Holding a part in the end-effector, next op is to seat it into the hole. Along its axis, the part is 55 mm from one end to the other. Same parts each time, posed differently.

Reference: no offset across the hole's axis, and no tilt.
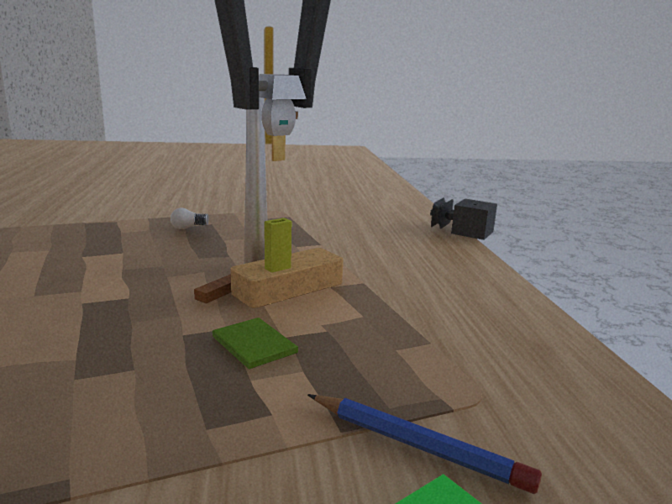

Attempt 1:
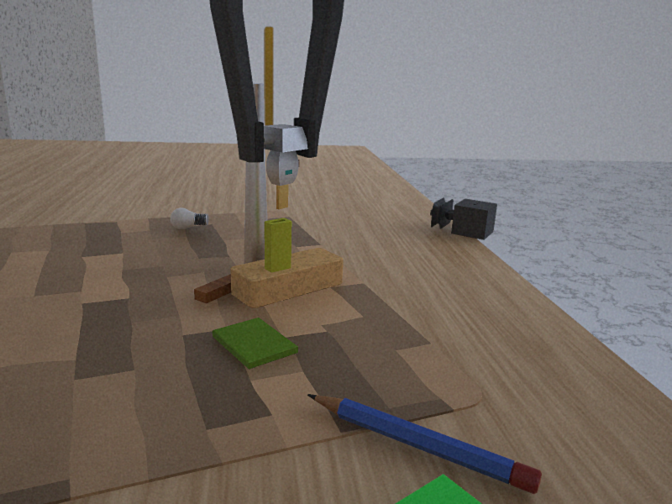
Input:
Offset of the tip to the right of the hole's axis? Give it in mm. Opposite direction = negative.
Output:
2.8
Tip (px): (282, 208)
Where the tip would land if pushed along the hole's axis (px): (282, 222)
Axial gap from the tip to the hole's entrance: 10.6 mm

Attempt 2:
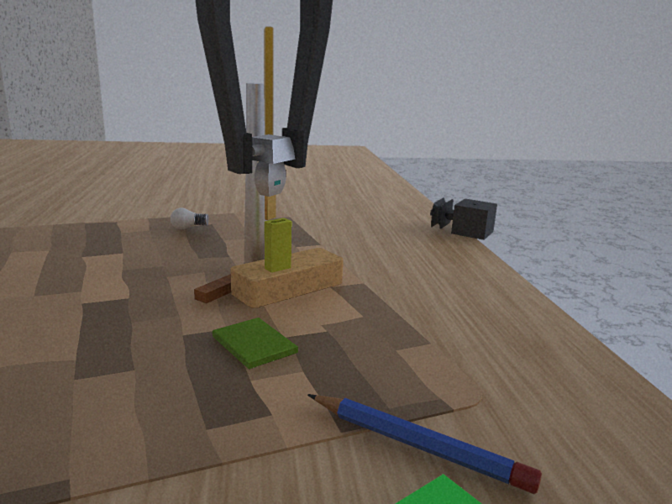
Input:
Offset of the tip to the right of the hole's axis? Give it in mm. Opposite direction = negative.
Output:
-5.2
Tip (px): (270, 218)
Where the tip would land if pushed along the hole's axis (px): (270, 223)
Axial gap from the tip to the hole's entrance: 3.8 mm

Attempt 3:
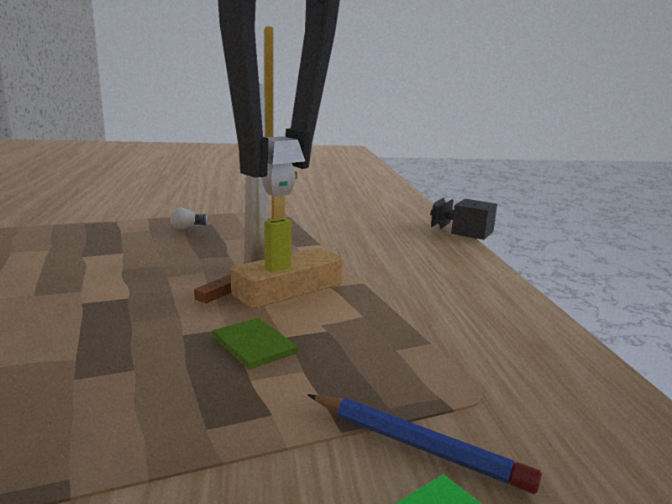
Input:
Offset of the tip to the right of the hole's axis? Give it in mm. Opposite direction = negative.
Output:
0.2
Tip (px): (278, 218)
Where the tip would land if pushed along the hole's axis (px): (278, 221)
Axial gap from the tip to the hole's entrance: 1.9 mm

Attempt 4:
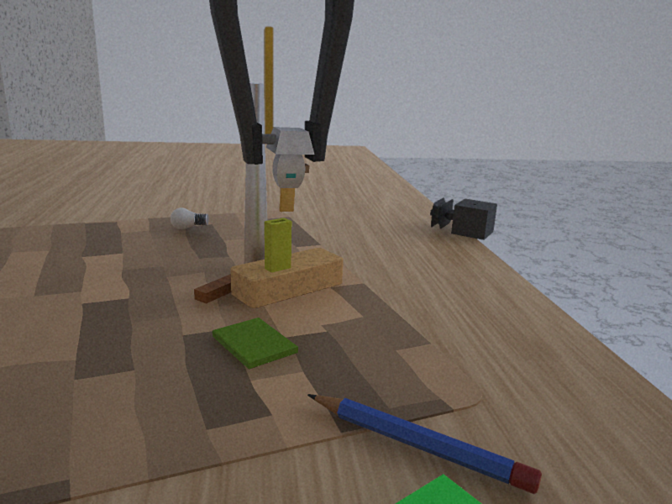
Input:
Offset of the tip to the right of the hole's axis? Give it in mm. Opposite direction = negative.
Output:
5.7
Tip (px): (286, 211)
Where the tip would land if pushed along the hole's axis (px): (286, 224)
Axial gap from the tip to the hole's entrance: 9.5 mm

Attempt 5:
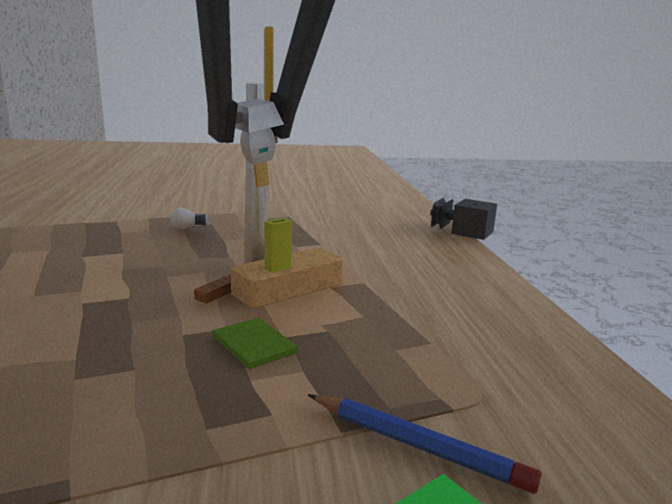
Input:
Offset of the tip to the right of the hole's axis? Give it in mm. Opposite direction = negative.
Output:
-10.3
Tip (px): (262, 185)
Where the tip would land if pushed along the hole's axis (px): (263, 223)
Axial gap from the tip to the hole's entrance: 26.2 mm

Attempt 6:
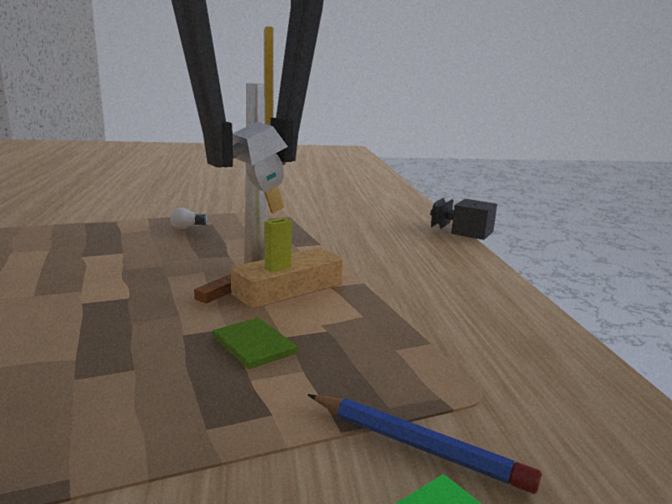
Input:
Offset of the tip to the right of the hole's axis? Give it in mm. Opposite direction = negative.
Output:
-0.3
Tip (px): (277, 209)
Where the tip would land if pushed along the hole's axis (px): (277, 233)
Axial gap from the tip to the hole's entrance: 15.9 mm

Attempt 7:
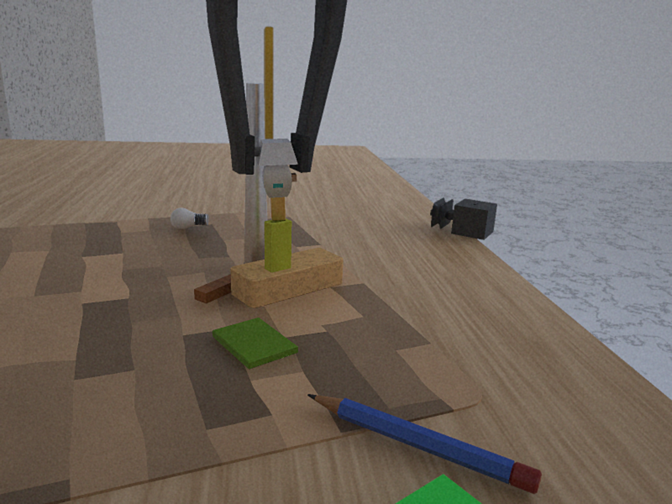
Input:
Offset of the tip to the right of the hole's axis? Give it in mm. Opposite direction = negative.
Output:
0.3
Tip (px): (278, 219)
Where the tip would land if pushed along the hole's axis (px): (278, 220)
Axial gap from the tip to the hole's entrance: 0.4 mm
